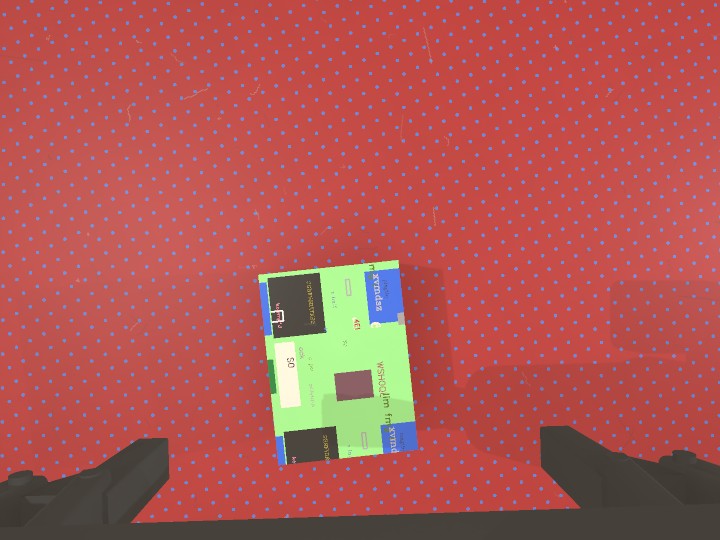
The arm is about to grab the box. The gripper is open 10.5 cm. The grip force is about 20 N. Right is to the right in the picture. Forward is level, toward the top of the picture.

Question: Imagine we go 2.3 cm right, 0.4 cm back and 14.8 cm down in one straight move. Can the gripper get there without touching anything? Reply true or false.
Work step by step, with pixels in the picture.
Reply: Path of the gripper's tip: [355, 453] to [393, 367]
Height above the table: 15.8 cm to 0.9 cm
After 9.8 cm, a finger hits the box at [271, 401].
Answer: false
